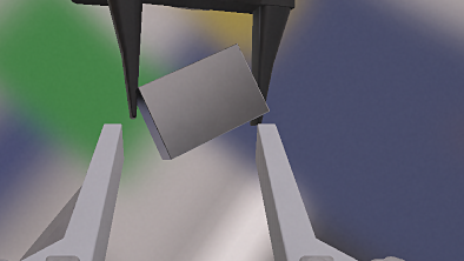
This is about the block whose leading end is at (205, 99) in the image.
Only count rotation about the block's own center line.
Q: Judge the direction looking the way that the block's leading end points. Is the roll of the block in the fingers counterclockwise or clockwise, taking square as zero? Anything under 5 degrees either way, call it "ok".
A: clockwise

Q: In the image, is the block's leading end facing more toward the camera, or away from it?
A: toward

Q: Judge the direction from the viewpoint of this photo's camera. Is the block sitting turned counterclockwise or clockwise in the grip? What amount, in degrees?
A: counterclockwise, 28 degrees
